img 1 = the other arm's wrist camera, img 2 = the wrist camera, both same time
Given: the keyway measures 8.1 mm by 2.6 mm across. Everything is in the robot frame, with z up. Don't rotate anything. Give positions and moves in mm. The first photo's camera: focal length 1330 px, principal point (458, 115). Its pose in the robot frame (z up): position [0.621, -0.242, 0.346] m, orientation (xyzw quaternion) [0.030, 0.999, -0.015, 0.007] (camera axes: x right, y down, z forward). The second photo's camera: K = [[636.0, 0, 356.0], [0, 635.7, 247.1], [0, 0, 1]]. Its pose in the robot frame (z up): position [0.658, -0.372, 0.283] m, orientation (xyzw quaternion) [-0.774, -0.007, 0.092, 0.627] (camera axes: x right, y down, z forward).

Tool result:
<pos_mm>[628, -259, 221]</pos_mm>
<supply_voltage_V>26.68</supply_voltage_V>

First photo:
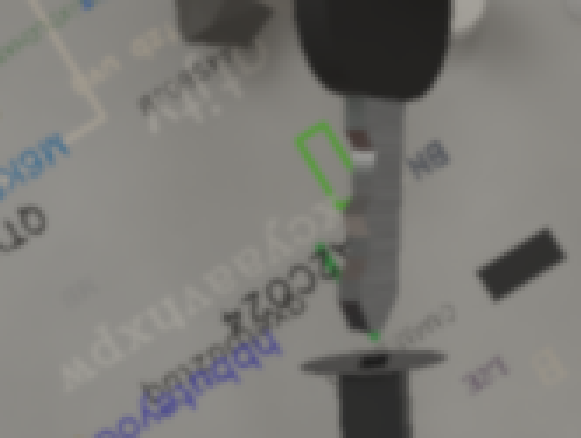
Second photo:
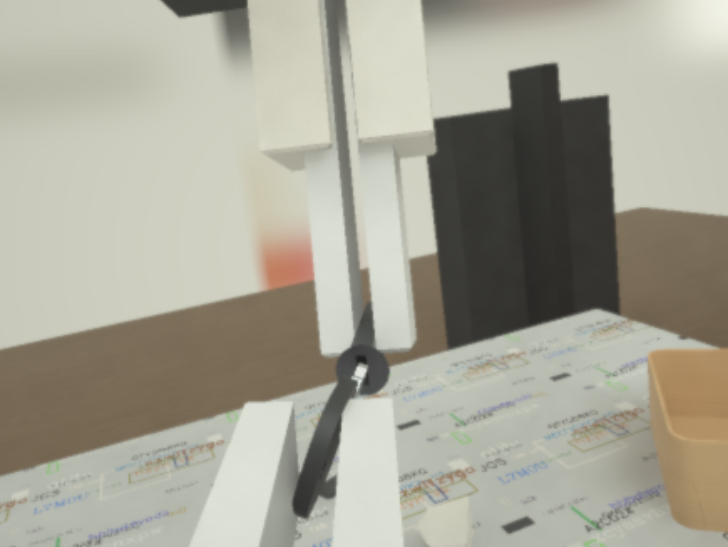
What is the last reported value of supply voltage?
26.68 V
